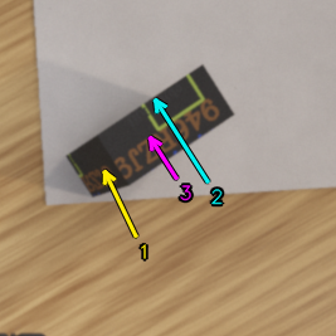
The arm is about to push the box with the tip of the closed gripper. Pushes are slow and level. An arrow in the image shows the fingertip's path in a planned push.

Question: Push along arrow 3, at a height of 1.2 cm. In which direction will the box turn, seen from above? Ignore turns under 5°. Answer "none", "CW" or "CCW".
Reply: CCW
